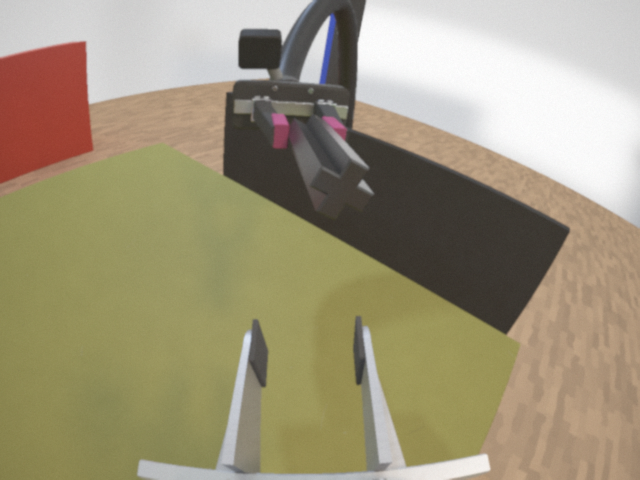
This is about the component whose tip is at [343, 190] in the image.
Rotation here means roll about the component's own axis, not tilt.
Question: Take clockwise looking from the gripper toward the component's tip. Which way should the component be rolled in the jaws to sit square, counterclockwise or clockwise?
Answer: clockwise
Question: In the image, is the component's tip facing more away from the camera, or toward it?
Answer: toward
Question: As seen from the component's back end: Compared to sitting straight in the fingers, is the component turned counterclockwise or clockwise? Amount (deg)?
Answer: counterclockwise, 25 degrees
